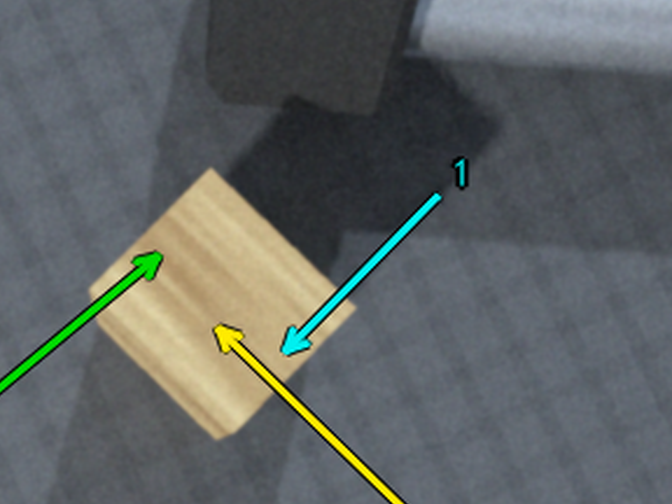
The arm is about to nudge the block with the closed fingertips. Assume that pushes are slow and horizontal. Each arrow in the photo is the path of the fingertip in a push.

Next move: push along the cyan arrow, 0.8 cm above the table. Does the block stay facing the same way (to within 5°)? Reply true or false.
false
